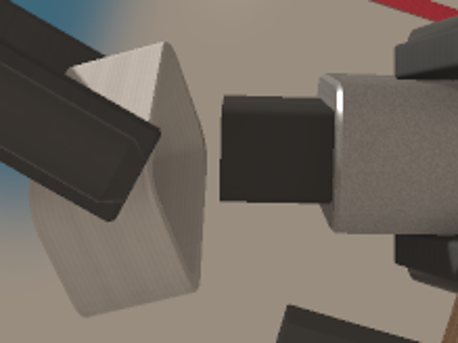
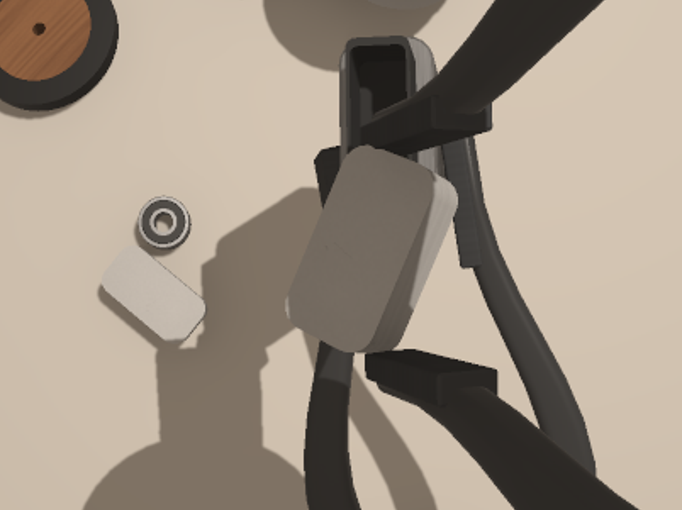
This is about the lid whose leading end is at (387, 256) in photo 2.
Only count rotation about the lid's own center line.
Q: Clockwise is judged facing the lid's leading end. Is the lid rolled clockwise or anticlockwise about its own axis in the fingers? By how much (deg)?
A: anticlockwise, 23°
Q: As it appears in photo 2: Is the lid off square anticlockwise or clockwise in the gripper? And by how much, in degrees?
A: clockwise, 23°
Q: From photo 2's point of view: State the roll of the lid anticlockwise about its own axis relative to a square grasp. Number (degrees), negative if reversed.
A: -23
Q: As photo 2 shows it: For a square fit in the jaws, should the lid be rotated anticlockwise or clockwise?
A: anticlockwise
